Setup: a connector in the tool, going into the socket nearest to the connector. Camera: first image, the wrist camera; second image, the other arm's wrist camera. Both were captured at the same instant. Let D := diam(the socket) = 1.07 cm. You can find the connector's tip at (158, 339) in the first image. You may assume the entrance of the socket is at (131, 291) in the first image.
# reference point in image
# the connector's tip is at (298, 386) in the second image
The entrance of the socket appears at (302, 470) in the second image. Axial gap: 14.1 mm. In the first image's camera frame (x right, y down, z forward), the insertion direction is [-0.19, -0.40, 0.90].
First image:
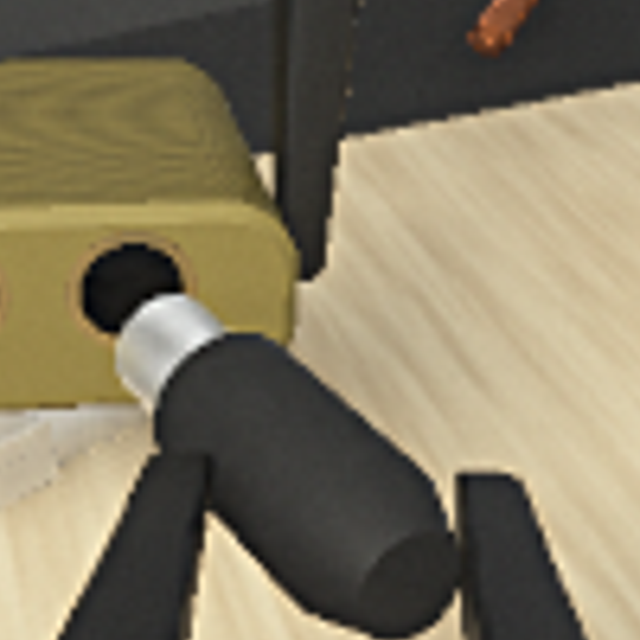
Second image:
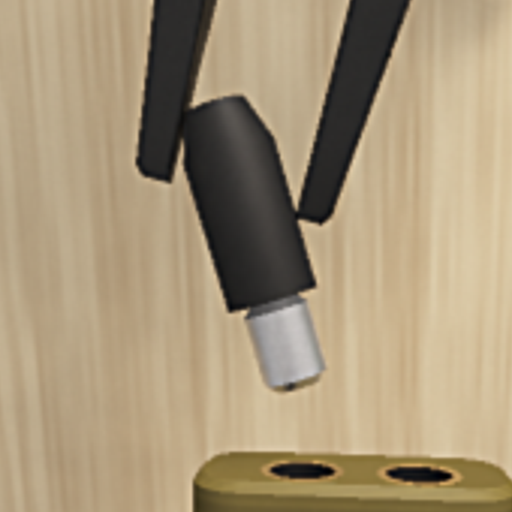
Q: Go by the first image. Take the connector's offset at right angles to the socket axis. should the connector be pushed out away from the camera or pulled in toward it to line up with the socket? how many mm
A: pushed out away from the camera, 1.6 mm
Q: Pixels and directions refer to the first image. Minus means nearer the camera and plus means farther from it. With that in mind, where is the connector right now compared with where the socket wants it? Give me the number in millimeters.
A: -1.6 mm
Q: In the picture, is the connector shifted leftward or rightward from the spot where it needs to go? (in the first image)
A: It's shifted rightward.
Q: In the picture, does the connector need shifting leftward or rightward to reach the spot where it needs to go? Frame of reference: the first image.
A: It needs shifting leftward.
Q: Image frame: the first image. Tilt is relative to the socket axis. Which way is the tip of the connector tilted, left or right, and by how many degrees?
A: Left, 17 degrees
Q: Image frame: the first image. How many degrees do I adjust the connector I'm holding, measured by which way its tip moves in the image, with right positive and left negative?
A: 17°
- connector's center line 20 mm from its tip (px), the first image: (259, 438)
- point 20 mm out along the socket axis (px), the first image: (157, 389)
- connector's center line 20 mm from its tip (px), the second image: (261, 262)
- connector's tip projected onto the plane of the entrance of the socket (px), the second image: (296, 473)
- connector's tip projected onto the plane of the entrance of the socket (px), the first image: (140, 273)
